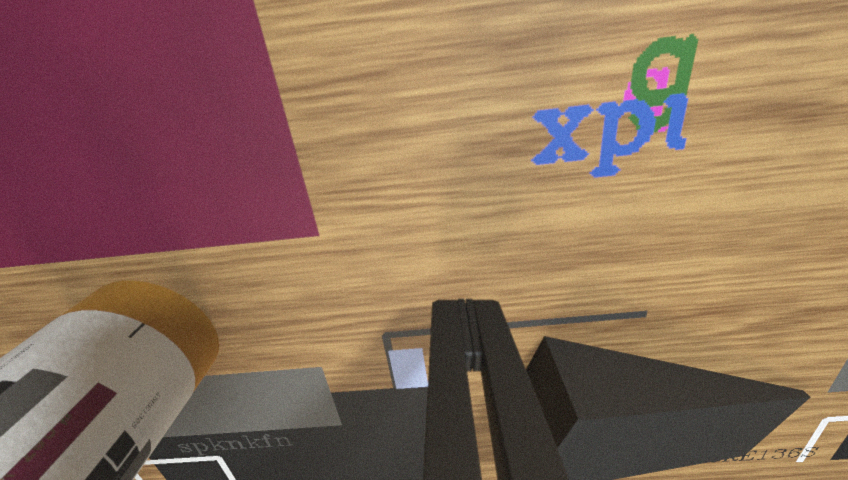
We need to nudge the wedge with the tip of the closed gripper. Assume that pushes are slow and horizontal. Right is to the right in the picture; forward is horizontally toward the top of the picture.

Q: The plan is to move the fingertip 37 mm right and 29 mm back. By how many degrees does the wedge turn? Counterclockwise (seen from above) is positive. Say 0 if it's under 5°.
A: 0

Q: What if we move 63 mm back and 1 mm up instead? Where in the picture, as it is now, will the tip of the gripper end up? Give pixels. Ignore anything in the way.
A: (455, 447)

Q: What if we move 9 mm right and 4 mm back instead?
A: (493, 318)

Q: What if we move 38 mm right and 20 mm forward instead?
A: (618, 244)

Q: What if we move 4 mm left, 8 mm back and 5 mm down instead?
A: (447, 316)
